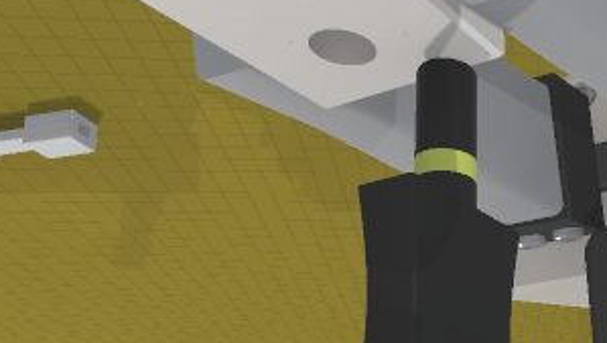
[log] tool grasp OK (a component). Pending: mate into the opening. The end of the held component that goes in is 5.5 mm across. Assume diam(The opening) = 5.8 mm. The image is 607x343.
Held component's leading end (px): (447, 73)
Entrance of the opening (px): (342, 47)
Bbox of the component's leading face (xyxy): [416, 56, 477, 88]
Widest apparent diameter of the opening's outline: 70 px
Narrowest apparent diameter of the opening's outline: 34 px
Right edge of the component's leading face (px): (477, 76)
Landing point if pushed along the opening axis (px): (447, 62)
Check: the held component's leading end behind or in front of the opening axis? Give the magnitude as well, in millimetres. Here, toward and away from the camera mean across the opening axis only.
0 mm
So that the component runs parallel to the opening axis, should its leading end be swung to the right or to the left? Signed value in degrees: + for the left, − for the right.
0
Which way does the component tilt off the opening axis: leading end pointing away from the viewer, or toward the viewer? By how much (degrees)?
Away, 1 degree
